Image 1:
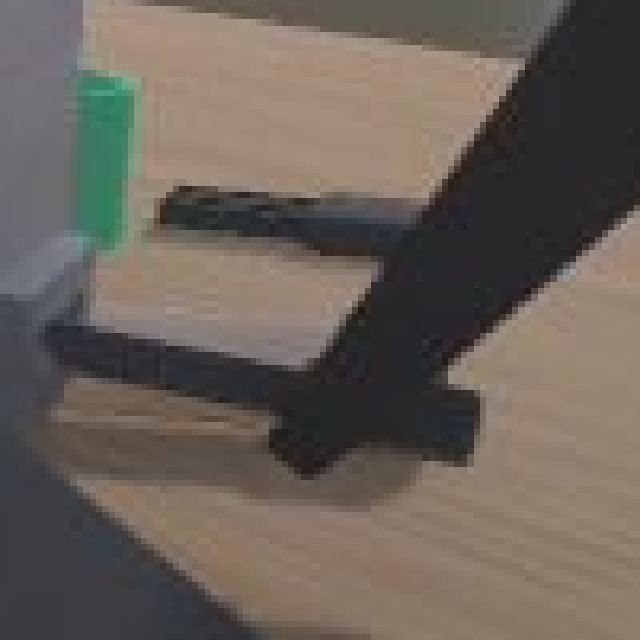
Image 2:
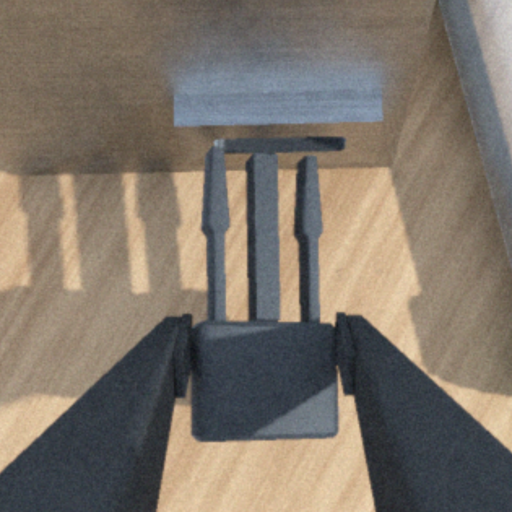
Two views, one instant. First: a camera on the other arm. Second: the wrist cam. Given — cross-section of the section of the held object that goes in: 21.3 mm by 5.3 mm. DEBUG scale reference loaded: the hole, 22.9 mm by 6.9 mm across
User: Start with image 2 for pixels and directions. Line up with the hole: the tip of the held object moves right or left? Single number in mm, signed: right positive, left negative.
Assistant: 3

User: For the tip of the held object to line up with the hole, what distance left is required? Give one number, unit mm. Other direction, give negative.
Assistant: -3

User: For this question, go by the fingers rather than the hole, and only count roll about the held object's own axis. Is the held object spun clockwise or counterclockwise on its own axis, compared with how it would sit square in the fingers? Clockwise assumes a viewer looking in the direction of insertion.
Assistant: clockwise

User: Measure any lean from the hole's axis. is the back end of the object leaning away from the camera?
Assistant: yes

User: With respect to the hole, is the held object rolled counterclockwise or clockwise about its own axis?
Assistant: clockwise

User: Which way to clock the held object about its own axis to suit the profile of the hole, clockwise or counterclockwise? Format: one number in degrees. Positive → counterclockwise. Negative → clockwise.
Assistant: 21
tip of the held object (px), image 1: (65, 347)
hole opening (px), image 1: (60, 333)
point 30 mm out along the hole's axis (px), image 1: (299, 366)
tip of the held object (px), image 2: (261, 155)
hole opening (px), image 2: (280, 145)
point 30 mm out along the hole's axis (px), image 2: (282, 312)
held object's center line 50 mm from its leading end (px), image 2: (266, 439)
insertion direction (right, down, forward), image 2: [-0.02, -0.99, 0.13]
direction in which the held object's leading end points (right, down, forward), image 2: [-0.02, -1.00, 0.06]
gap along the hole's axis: 2 mm
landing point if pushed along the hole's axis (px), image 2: (261, 147)
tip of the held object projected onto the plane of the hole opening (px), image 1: (53, 345)
